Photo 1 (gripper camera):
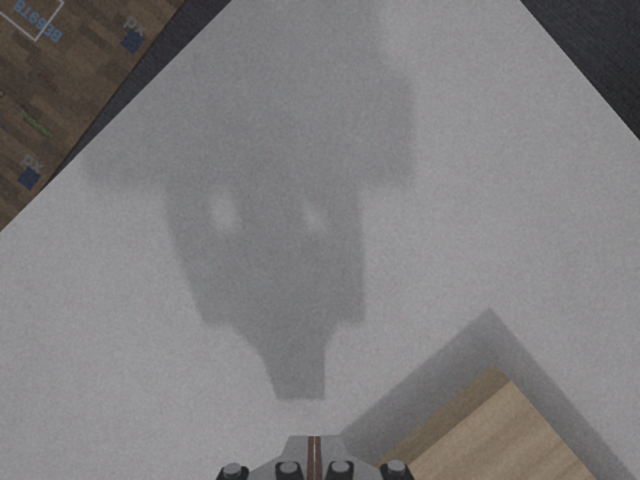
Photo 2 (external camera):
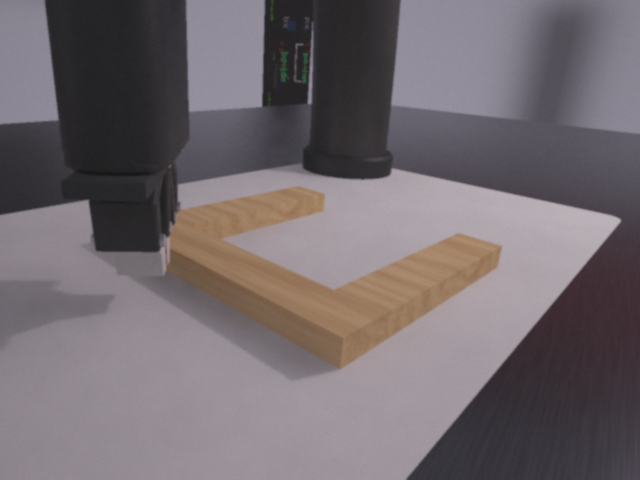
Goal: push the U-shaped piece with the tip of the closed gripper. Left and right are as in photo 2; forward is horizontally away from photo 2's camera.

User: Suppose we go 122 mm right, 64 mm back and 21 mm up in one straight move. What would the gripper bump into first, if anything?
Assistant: Nothing
